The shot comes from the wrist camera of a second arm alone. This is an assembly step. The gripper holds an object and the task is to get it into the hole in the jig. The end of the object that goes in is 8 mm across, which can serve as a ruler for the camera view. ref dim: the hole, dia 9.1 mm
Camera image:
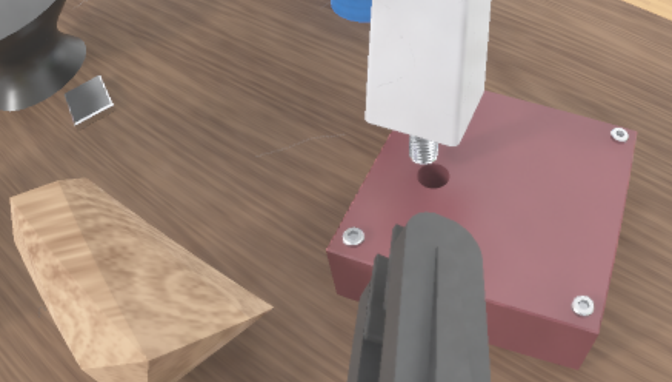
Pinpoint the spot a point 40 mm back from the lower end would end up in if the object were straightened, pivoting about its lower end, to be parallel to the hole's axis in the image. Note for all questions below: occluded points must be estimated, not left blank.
[423, 36]
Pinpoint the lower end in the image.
[423, 154]
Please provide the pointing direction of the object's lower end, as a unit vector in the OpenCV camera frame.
[-0.08, 0.65, 0.76]
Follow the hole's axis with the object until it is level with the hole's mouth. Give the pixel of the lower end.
[423, 167]
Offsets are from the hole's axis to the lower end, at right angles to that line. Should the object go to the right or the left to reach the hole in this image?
The right
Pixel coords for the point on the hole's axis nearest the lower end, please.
[433, 163]
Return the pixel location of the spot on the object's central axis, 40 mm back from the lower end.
[431, 33]
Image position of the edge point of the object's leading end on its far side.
[423, 145]
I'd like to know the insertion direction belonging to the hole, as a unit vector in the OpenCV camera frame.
[-0.03, 0.62, 0.78]
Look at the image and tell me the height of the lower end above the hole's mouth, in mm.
5.2 mm
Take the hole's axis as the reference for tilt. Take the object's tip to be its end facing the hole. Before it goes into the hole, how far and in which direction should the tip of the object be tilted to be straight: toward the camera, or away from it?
2° away from the camera
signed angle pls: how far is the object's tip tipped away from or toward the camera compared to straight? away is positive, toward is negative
-2°
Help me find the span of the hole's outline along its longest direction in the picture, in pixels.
33 px
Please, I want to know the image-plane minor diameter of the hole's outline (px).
25 px
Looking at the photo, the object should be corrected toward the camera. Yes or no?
Yes
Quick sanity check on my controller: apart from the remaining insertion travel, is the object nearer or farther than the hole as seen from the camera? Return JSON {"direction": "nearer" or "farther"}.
{"direction": "farther"}
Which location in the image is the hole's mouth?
[433, 175]
